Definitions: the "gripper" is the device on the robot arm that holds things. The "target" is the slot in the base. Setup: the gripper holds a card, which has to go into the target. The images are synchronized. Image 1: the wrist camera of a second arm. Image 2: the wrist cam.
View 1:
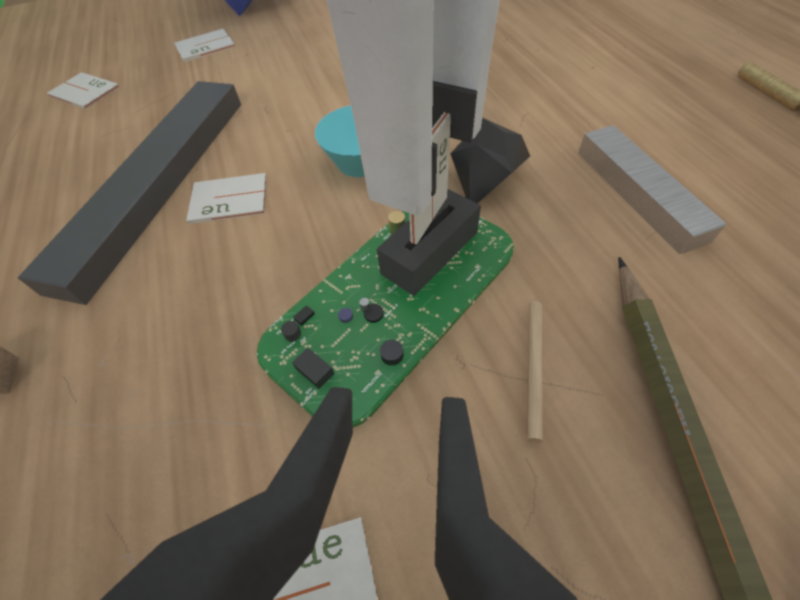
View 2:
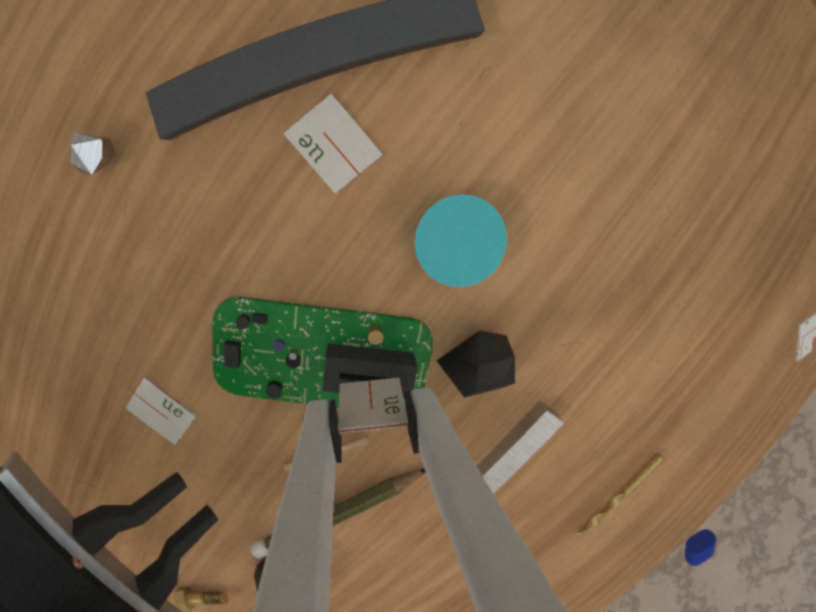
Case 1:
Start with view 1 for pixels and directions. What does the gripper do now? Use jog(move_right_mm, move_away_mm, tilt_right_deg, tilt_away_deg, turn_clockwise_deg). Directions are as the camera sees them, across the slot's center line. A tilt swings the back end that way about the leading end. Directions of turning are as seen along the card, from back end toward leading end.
jog(0.3, 0.0, 0, 0, 13)
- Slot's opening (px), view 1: [430, 226]
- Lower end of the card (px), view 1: [429, 219]
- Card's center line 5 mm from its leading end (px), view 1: [429, 208]
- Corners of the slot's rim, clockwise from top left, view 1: [403, 246], [448, 204], [455, 208], [410, 250]
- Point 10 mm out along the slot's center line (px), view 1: [430, 204]
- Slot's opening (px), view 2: [369, 379]
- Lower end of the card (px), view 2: [369, 382]
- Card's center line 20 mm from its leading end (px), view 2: [371, 409]
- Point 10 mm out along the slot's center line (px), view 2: [370, 391]
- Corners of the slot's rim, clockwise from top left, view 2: [340, 373], [399, 379], [398, 385], [339, 379]
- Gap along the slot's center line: 3.4 mm
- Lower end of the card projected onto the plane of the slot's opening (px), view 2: [369, 378]
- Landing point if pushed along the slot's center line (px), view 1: [429, 226]

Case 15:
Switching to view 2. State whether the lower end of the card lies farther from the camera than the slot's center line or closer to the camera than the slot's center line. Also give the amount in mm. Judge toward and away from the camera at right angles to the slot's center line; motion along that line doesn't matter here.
0.2 mm closer
